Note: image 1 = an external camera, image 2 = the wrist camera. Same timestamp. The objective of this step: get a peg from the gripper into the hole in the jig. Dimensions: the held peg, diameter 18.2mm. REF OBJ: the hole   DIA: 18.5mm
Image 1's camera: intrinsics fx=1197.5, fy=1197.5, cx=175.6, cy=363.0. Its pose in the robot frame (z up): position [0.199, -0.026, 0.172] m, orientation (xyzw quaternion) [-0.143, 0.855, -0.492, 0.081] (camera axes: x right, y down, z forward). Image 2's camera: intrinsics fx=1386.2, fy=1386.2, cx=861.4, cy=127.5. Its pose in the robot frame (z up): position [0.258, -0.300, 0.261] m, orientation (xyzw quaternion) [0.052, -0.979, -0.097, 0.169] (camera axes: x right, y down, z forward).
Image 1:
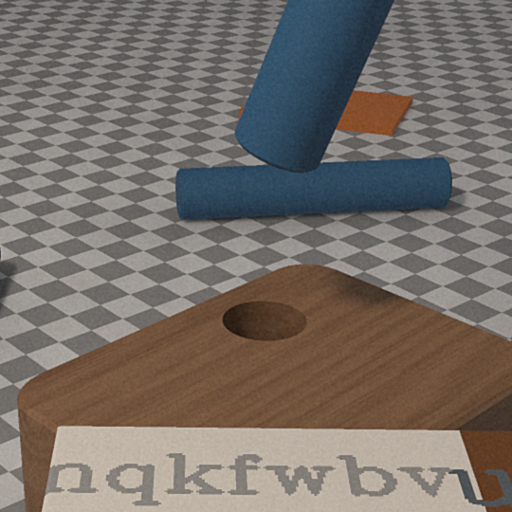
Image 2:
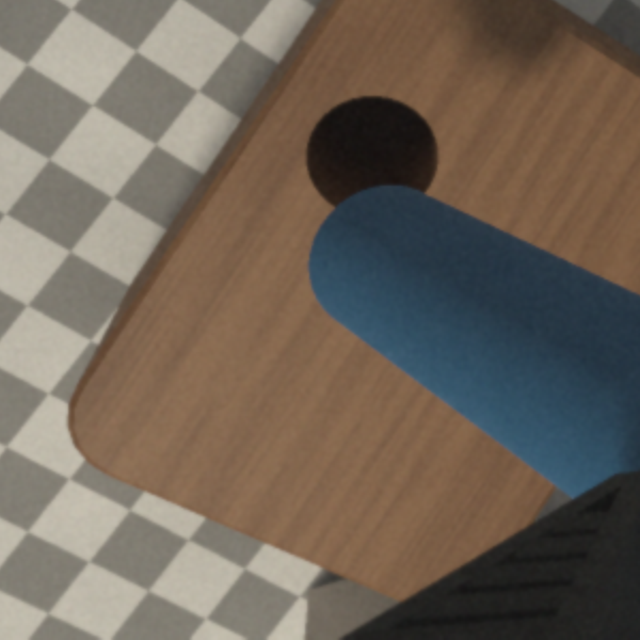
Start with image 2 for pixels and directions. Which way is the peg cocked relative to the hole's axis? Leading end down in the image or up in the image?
down
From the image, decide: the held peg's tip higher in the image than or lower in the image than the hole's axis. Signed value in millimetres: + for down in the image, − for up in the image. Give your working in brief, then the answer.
Leading end at (382, 257), hole at (373, 157)
Gap along the axis ≈ 39.9 mm
Pushed straight in, it lands at (382, 178)
Its miss has a component of 22.0 px down in the image
Scale that way ≈ 6.55 px/mm
Offset = 22.0 / 6.55 = 3.4 mm
Answer: 3.4
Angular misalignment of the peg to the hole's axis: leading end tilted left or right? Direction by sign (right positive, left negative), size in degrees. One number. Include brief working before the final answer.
Leading end at (382, 257)
50 mm back along its center line: (572, 371)
If it were straight, that would be at (383, 422)
The difference has a component of 193.2 px right
At about 11.36 px/mm, that's 193.2 / 11.36 = 17.0 mm
Its back end leans asin(17.0 / 50) = 20° that way, so its leading end points left
Answer: -20
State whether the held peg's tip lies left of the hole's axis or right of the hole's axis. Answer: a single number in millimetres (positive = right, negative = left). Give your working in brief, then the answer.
Leading end at (382, 257), hole at (373, 157)
Gap along the axis ≈ 39.9 mm
Pushed straight in, it lands at (382, 178)
Its miss has a component of 7.3 px right
Scale that way ≈ 7.14 px/mm
Offset = 7.3 / 7.14 = 1.0 mm
Answer: 1.0
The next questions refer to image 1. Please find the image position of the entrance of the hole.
(264, 320)
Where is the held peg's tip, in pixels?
(275, 152)
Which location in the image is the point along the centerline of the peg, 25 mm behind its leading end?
(325, 35)
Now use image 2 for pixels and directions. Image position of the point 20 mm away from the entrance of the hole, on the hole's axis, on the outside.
(372, 190)
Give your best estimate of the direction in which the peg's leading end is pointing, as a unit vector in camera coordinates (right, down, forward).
[-0.62, -0.14, 0.77]
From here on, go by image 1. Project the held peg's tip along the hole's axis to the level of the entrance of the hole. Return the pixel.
(267, 328)
